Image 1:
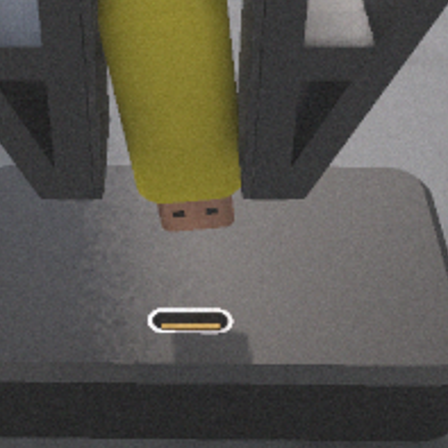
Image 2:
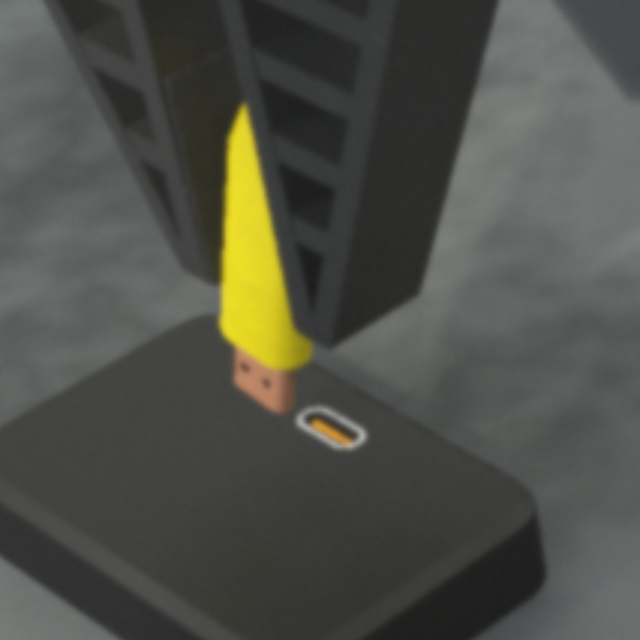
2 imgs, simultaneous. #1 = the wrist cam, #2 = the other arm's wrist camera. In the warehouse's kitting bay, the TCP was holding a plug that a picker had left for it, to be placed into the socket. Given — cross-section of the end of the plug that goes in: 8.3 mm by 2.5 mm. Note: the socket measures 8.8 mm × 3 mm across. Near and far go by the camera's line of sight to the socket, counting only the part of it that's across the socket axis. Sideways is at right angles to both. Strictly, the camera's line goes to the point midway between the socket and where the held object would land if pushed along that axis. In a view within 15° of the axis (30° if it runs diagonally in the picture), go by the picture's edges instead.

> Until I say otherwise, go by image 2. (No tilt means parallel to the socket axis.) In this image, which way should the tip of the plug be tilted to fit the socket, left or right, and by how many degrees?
Right, 12 degrees
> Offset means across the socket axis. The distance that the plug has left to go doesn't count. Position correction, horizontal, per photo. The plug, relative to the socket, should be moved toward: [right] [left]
Right
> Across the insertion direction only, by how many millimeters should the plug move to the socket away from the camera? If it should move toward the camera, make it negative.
+3.0 mm
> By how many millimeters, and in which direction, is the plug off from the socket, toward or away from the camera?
3.0 mm toward the camera
